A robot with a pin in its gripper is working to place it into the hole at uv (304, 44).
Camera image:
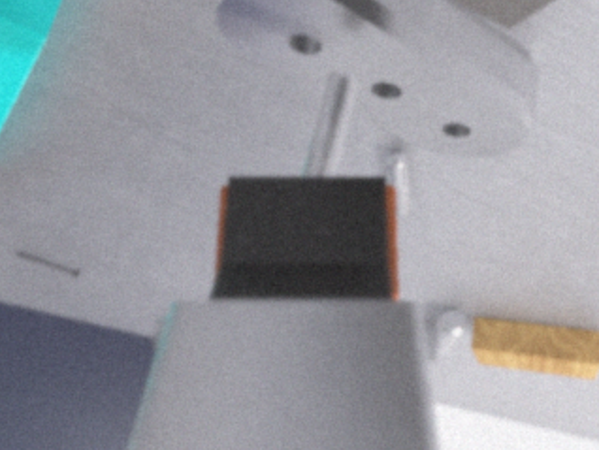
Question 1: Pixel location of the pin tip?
(343, 72)

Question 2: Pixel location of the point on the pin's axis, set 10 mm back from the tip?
(329, 128)

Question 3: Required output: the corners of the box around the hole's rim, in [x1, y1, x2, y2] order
[287, 34, 321, 54]

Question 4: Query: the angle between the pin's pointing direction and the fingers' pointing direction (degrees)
12

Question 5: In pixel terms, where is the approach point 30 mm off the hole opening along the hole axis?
(264, 218)

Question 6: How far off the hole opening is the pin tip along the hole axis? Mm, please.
4 mm

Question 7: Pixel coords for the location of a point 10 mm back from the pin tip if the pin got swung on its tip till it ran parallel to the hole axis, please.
(332, 128)

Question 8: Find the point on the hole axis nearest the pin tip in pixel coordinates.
(299, 67)

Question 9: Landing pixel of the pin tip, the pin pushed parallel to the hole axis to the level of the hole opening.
(348, 49)

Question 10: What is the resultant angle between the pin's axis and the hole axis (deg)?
2
